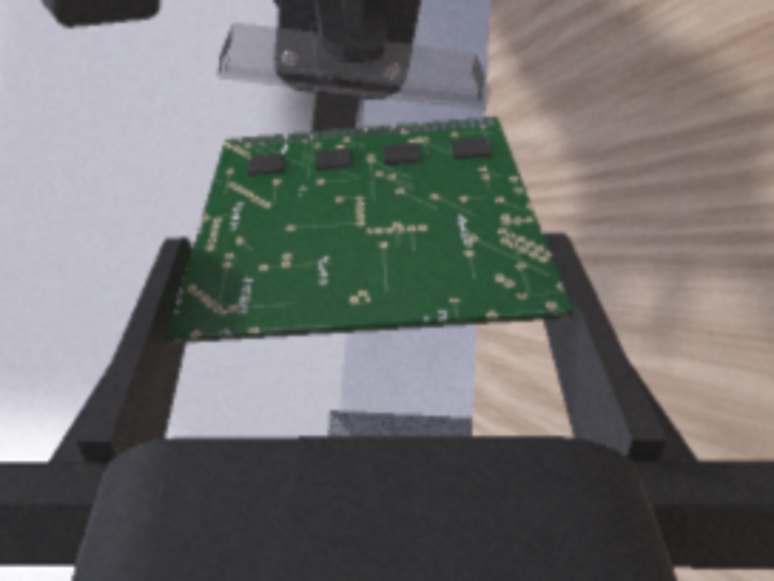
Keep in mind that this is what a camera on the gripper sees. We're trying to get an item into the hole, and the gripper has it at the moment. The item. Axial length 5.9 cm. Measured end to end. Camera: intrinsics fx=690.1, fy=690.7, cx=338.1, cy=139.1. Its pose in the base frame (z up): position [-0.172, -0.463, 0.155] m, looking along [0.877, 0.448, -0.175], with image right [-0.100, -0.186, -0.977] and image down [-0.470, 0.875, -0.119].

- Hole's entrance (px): (355, 85)
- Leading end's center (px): (360, 130)
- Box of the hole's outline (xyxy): [227, 65, 481, 104]
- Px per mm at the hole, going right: 4.2
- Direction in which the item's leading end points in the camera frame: [0.01, -0.52, 0.86]
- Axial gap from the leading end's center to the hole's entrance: 13.8 mm
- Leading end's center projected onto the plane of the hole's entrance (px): (359, 101)
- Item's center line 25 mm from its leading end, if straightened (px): (362, 195)
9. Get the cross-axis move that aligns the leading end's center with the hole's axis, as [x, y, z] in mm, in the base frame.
[-0.1, -4.0, 1.8]
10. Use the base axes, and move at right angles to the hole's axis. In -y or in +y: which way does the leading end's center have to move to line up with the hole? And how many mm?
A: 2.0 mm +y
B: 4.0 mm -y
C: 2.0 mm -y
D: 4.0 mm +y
B
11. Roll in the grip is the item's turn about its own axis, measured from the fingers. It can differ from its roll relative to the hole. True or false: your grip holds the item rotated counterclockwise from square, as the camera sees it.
True
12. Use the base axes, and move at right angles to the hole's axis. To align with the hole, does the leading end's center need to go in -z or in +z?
+z
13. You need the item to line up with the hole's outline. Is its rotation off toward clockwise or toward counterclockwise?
It's off toward counterclockwise.
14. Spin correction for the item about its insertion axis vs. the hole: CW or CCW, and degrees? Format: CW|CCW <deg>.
CW 13
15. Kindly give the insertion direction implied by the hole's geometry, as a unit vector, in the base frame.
[0.99, -0.06, -0.10]
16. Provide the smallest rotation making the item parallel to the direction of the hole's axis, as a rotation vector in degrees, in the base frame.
[0, 0, 0]
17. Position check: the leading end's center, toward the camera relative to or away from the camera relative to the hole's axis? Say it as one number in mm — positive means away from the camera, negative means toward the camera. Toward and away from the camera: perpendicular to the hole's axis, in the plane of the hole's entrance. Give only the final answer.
4.3
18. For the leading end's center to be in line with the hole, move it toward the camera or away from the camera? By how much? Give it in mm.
Toward, 4.3 mm
